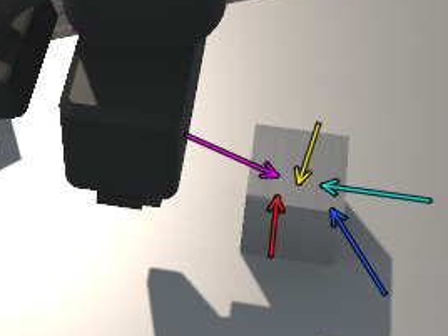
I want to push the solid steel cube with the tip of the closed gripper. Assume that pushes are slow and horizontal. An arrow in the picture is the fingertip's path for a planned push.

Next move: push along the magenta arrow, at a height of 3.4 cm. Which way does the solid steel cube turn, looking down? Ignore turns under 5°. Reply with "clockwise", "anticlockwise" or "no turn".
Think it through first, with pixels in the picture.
The push goes from (186, 135) to (276, 175).
In the picture, it goes mostly right.
The center of mass is at (293, 194). Projected to the push's height, it's at (295, 182).
The push's line passes through the center of mass.
Pushing right, through the center of mass, slides it with almost no turn.
Answer: no turn
